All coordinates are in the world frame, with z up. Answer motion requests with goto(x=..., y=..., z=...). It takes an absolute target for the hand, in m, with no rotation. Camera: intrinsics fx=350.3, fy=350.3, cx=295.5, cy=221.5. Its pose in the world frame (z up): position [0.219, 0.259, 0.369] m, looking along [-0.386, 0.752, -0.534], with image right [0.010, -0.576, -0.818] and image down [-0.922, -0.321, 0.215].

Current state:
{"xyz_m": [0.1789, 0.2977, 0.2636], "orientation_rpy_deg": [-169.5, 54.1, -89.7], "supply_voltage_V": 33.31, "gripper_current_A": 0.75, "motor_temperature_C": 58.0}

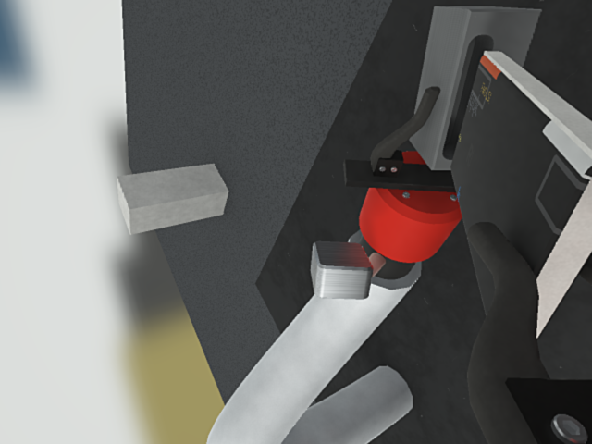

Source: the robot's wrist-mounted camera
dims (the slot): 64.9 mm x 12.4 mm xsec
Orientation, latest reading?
[-169.5, 54.1, -89.7]

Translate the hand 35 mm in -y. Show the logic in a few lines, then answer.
Now at [0.1789, 0.2977, 0.2636]
Move by [0.0000, -0.0350, 0.0000]
x: 0.1789 + 0.0000 = 0.1789
y: 0.2977 - 0.0350 = 0.2627
z: 0.2636 + 0.0000 = 0.2636
=> goto(x=0.1789, y=0.2627, z=0.2636)
